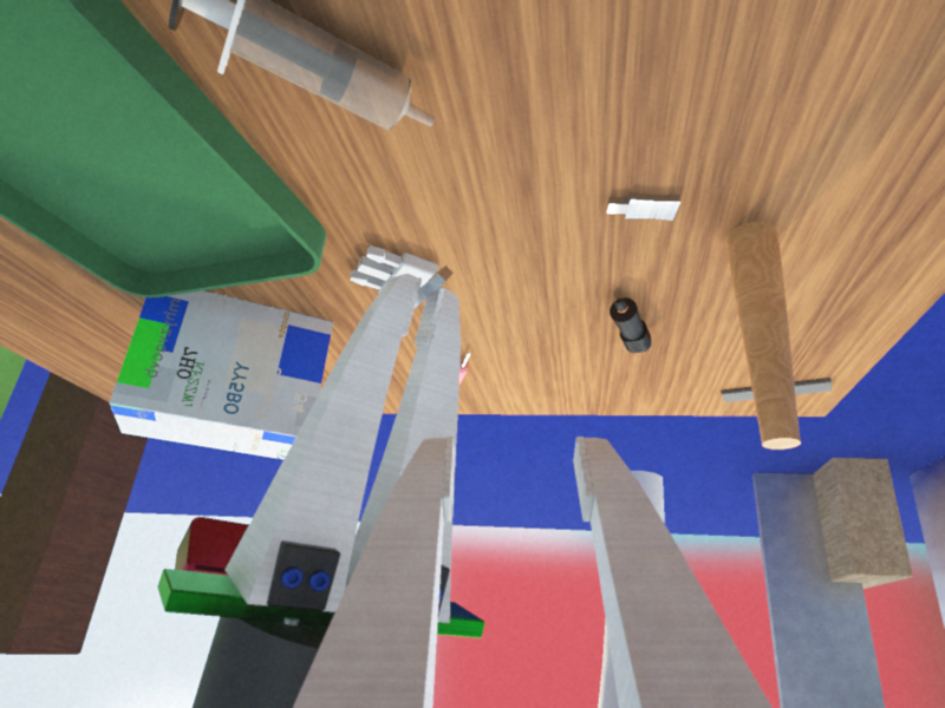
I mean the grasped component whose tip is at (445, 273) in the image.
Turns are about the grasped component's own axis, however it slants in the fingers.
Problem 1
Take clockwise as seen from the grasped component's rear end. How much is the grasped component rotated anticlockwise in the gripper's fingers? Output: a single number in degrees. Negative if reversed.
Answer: +29.6

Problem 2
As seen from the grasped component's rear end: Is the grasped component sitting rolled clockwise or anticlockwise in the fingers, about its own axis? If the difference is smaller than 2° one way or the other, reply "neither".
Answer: anticlockwise
